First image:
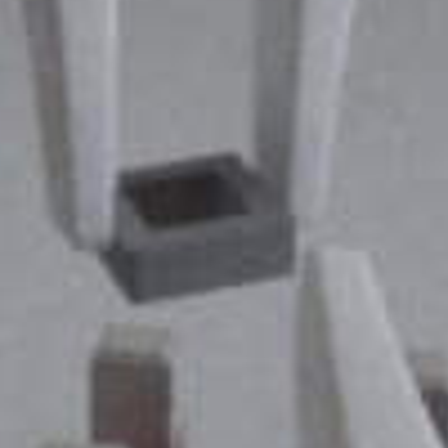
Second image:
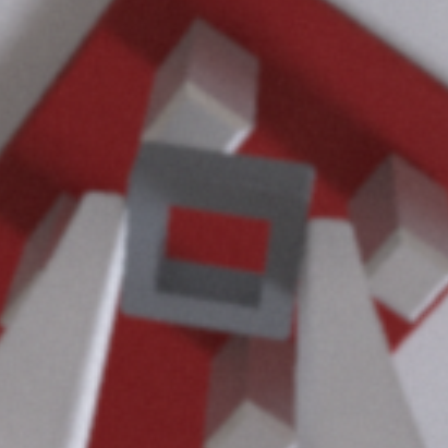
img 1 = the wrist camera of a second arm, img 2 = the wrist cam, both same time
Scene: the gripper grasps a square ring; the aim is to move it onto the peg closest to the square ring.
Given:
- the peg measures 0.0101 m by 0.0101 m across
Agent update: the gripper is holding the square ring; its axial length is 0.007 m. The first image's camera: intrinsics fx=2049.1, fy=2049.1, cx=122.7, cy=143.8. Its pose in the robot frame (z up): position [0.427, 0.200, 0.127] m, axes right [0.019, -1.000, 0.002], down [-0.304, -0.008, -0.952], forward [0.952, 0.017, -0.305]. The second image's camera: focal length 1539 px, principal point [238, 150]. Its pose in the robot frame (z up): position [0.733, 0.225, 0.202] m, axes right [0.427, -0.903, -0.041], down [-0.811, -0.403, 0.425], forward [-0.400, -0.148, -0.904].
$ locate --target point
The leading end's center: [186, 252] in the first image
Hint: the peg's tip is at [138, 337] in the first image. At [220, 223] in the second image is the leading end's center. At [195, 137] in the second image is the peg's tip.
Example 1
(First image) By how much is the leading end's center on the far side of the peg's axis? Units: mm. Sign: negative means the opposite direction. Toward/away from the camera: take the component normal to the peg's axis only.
-3.3
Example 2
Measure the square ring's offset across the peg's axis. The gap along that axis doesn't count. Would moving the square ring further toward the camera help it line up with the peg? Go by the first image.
No
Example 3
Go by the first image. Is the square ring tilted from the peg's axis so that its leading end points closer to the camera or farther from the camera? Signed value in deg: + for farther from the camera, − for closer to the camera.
7
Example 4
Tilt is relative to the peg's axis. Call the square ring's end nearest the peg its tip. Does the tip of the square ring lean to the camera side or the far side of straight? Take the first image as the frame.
It leans to the far side, by 7°.
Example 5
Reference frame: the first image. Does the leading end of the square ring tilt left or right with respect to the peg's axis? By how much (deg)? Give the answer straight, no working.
2° right
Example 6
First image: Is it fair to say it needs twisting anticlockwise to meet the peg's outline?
No
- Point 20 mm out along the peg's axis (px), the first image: [139, 181]
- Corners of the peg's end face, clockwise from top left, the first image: [114, 323], [175, 328], [163, 352], [100, 347]
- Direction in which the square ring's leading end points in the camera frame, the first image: [0.04, 0.90, 0.42]
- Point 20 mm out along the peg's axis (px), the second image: [183, 212]
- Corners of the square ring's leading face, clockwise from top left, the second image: [141, 137], [315, 164], [294, 304], [130, 278]
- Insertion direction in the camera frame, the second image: [0.04, -0.42, 0.90]
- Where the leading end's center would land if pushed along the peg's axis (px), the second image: [225, 177]
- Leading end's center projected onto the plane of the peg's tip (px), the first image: [184, 349]
